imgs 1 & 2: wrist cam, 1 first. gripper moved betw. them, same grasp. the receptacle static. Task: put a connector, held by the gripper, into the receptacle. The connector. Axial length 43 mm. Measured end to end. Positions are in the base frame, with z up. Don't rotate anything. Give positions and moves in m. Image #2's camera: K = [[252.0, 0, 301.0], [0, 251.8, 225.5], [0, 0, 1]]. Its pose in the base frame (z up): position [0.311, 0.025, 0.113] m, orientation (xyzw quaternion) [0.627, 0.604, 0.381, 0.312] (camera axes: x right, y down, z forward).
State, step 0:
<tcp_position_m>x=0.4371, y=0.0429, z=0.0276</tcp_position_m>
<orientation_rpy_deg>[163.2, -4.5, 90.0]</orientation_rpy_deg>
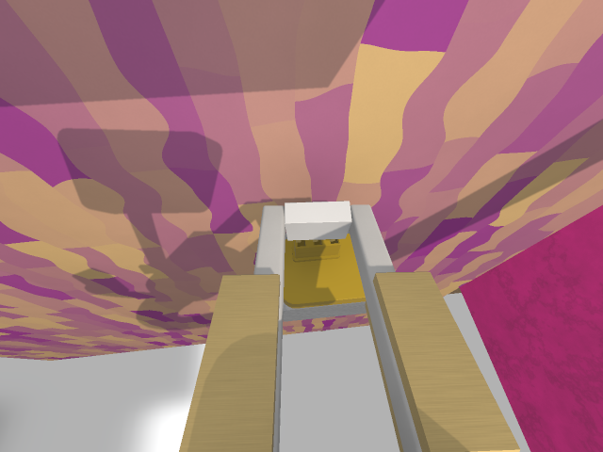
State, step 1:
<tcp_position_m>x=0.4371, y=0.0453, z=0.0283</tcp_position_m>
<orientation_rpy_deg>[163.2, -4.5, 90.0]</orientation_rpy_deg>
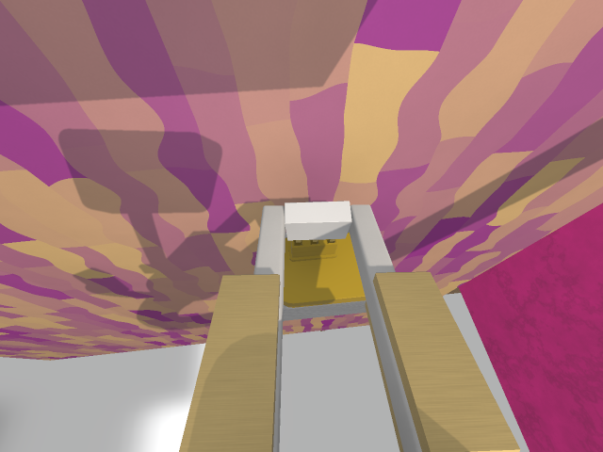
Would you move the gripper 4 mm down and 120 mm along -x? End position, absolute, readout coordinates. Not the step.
x=0.3171, y=0.0453, z=0.0243
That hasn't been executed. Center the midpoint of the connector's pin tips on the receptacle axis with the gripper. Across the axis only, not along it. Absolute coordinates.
x=0.4371, y=0.0452, z=0.0268
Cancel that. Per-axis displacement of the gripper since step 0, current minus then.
x=0.0000, y=0.0024, z=0.0007
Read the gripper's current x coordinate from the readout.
0.4371 m
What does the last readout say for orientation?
[163.2, -4.5, 90.0]
